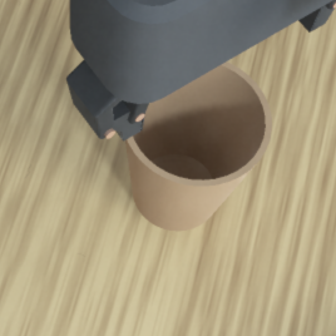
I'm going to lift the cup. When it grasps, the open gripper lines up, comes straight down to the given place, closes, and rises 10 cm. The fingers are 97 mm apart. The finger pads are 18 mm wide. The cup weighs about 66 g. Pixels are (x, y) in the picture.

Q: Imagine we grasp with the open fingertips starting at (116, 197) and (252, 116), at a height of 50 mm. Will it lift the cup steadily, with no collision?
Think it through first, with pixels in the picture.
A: Way in: clear.
The fingers overlap it by 40 mm from their tips.
Width at the pads: 83 mm
Once gripped, the pads press on it about 10° from head-on.
Weight: about 66 g
Center of mass: (184, 160), 1 mm horizontally from the middle of where it's gripped
The pads can hold that.
Answer: Yes
